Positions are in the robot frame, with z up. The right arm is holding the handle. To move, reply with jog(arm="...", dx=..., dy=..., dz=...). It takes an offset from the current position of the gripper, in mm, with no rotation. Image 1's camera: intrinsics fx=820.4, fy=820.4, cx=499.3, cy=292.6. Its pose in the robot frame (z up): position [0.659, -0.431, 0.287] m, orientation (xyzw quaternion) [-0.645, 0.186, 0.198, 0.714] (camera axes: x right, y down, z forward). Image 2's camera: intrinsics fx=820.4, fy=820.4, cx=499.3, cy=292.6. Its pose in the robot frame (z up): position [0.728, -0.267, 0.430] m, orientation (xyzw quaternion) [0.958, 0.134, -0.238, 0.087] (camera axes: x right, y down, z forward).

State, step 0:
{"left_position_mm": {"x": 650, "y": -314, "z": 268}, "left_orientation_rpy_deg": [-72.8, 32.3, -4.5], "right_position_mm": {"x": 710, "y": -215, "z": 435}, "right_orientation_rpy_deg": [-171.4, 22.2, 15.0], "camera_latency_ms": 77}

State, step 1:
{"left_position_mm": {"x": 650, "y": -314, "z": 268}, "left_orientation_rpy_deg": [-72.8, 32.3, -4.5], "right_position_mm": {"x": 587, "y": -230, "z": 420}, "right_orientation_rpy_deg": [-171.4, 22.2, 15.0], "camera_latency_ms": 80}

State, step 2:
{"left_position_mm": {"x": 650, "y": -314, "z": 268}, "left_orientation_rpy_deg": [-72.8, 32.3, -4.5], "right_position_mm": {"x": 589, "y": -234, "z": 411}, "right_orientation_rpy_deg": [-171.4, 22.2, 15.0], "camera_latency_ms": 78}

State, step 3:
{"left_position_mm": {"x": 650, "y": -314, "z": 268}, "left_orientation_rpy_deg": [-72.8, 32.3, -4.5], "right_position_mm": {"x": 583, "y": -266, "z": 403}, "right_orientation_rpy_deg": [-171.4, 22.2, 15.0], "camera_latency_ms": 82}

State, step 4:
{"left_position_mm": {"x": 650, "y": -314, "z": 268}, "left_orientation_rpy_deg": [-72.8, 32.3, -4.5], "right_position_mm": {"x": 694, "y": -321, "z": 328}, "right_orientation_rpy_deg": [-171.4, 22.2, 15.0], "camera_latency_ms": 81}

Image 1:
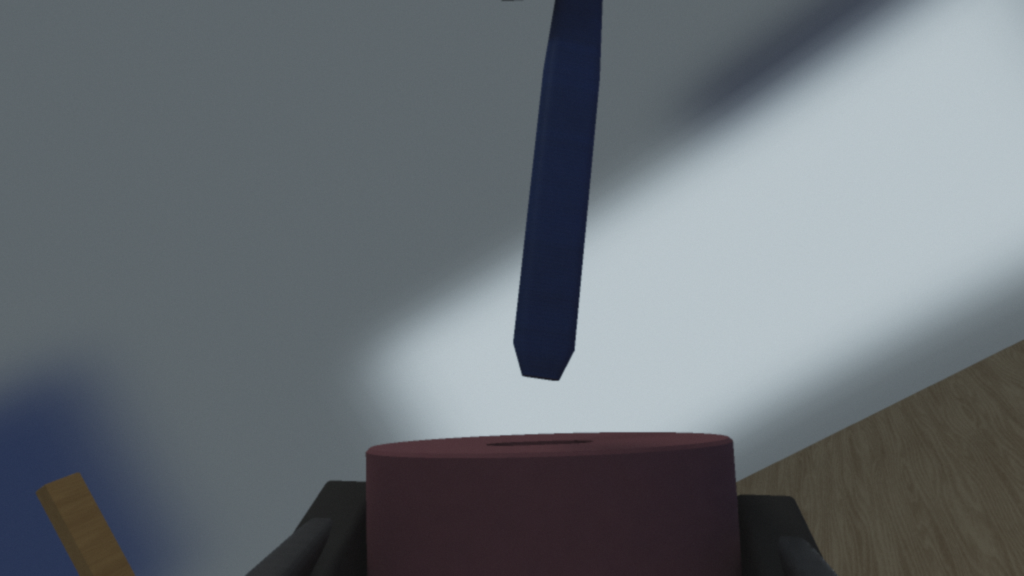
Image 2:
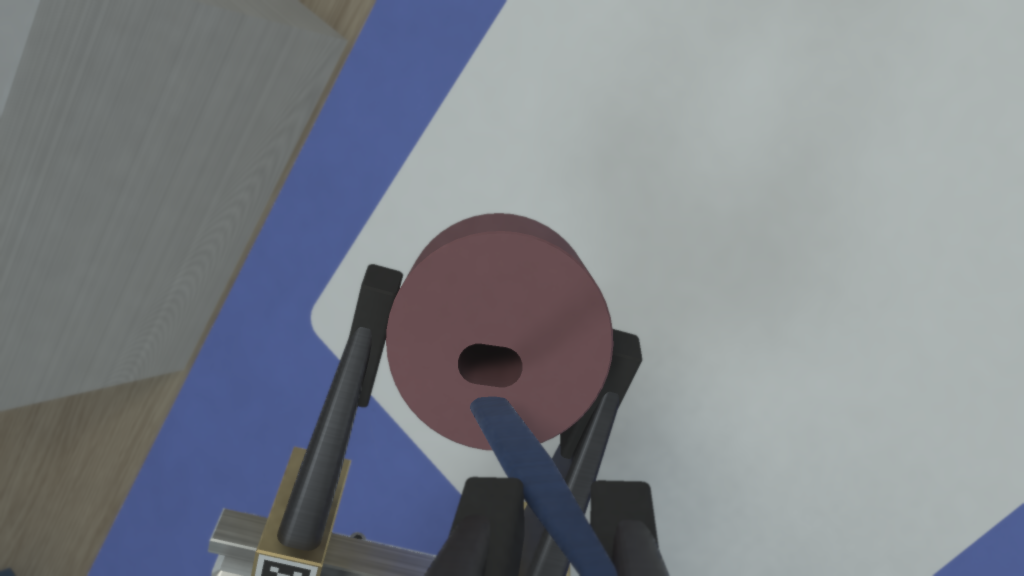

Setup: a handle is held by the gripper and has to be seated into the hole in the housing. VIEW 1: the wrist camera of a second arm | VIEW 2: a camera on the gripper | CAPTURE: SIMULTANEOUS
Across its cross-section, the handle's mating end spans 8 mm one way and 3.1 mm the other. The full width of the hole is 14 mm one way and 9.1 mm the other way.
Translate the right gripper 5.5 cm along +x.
jog(arm="right", dx=55, dy=0, dz=0)
